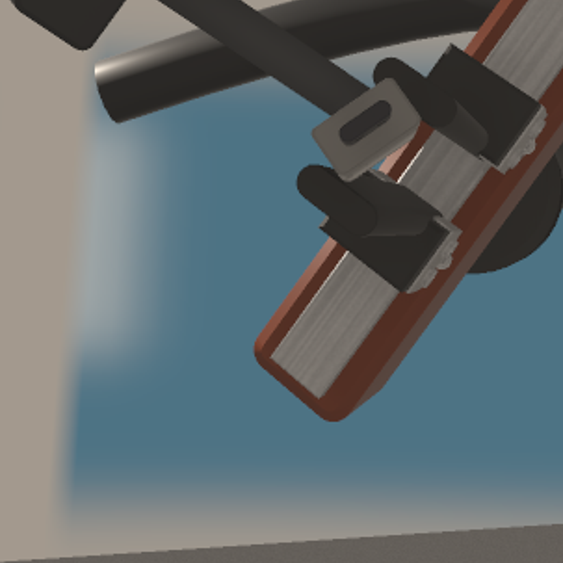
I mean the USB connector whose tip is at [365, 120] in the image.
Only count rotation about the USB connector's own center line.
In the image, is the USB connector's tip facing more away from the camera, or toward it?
Toward
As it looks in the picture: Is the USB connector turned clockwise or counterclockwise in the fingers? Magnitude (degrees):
19 degrees clockwise
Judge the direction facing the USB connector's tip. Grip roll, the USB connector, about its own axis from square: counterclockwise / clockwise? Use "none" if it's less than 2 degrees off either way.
Clockwise
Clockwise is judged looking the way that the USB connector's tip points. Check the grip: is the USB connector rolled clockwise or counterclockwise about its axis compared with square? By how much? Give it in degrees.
19 degrees counterclockwise
